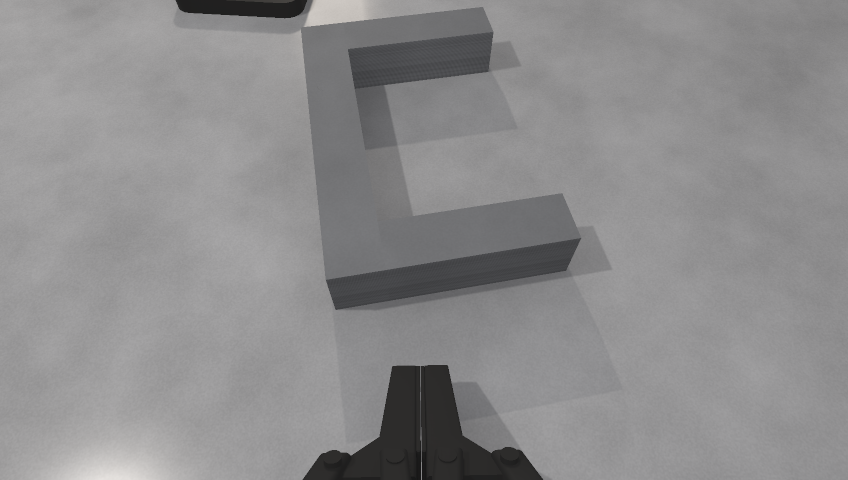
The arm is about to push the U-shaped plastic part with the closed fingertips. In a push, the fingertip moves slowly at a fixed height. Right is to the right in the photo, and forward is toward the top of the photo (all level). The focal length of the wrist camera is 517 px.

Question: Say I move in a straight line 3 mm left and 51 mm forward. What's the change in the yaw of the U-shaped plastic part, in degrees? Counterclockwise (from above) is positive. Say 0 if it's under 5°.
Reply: 0
